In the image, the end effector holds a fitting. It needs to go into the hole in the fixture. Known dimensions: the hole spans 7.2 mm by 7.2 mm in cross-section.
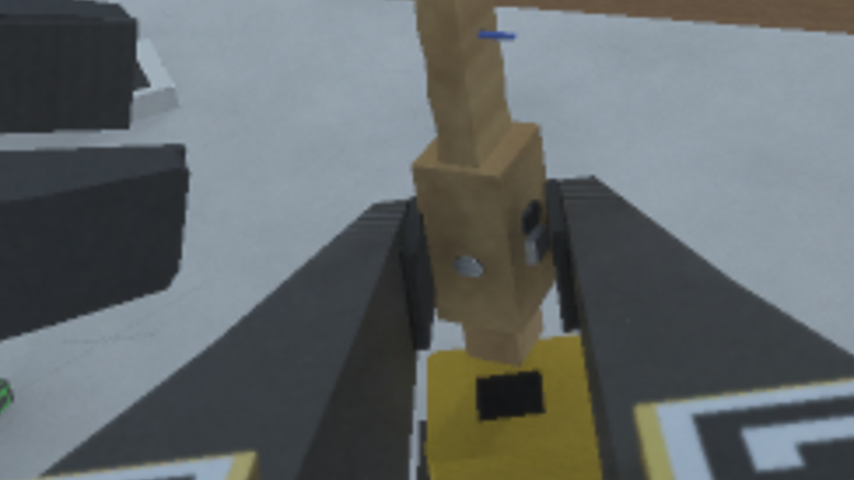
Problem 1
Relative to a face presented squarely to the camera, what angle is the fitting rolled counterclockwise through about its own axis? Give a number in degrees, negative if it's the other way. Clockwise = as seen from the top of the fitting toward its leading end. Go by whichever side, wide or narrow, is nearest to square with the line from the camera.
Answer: -29
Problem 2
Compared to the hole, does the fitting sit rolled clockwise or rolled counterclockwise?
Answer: clockwise
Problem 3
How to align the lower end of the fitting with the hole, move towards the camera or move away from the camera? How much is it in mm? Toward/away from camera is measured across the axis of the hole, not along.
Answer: towards, 4 mm
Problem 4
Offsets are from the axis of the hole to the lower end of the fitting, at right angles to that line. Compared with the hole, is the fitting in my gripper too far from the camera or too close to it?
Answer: It's too far from the camera.
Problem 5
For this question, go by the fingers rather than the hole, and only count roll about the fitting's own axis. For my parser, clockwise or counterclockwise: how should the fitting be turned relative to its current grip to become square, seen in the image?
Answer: counterclockwise
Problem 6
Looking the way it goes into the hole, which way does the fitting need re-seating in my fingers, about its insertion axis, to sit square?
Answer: Counterclockwise
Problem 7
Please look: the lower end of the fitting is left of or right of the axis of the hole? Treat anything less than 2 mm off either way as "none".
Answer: none
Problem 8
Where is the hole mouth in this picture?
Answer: (509, 395)
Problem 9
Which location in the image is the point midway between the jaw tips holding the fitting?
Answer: (489, 231)
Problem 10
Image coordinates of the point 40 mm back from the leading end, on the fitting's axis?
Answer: (458, 22)
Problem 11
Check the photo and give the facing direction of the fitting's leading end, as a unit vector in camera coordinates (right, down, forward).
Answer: [0.12, 0.89, 0.43]
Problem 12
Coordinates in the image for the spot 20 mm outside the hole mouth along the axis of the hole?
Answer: (487, 243)
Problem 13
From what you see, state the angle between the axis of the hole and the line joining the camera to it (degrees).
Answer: 50 degrees
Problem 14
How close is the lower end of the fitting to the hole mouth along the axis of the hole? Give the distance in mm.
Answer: 3 mm
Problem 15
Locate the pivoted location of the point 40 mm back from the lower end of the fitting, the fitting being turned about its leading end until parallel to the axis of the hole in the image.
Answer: (458, 22)
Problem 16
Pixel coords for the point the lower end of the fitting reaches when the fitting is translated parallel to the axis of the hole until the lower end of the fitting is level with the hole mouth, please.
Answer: (509, 369)
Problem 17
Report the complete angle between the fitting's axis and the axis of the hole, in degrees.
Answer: 0 degrees
